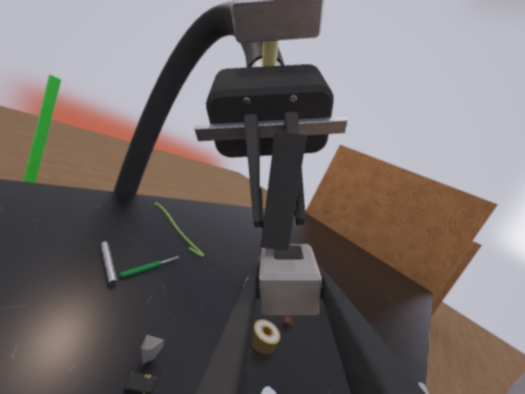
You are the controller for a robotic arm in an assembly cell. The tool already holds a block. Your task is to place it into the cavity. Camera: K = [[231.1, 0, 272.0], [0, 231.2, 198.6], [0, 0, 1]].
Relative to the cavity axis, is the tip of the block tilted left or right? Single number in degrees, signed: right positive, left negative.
-7.2

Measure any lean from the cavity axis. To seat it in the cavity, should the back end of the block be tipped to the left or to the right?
left

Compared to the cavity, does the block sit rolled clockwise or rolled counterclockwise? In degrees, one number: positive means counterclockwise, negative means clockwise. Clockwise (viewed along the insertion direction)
-0.9

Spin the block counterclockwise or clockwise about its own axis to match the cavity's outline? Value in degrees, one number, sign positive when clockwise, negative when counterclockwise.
-0.9

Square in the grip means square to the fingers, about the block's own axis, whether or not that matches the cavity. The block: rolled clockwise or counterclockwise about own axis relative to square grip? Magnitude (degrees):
Clockwise, 2.3 degrees

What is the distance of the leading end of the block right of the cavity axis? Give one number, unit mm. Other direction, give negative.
-7.4

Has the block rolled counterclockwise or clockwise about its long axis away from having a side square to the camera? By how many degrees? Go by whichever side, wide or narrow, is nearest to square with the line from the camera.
Counterclockwise, 3.3 degrees

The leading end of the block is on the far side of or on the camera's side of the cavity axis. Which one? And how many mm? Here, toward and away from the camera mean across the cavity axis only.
Camera's side, 0.5 mm
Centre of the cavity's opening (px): (288, 252)
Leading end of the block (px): (274, 242)
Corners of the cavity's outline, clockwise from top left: (273, 245), (300, 245), (304, 259), (273, 259)
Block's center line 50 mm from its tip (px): (287, 149)
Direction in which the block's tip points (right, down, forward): [-0.13, 0.95, 0.27]
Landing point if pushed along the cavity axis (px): (274, 252)
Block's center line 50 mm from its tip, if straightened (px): (274, 148)
